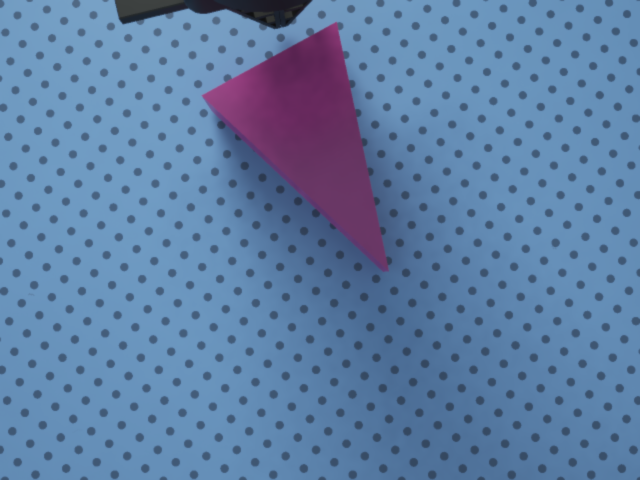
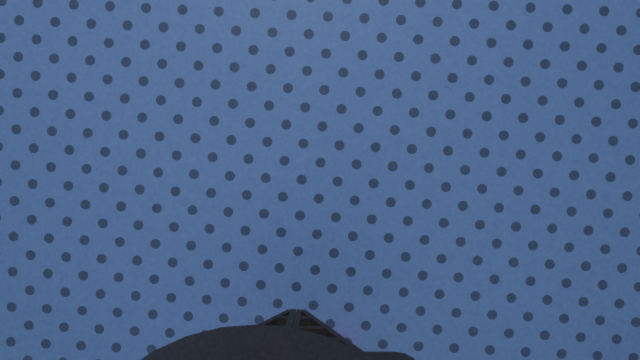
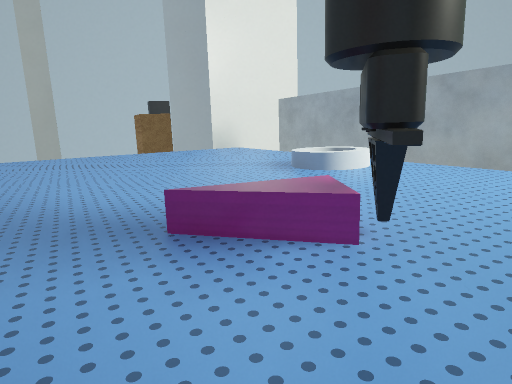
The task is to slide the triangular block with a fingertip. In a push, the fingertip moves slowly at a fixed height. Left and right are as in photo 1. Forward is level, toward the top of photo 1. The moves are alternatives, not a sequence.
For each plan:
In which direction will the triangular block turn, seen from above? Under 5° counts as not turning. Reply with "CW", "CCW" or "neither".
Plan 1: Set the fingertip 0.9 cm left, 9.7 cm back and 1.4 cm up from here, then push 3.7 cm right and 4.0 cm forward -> CCW
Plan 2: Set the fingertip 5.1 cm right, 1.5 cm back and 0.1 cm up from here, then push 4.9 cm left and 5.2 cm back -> CCW
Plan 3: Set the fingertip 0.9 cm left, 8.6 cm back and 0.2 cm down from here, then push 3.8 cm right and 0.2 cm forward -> CCW
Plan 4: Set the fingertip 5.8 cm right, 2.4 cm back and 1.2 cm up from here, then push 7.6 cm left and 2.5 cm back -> CCW
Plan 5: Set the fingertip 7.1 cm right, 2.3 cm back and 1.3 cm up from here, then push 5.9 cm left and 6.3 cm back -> CW
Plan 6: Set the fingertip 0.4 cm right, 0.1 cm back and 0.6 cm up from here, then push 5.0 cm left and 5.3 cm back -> CCW
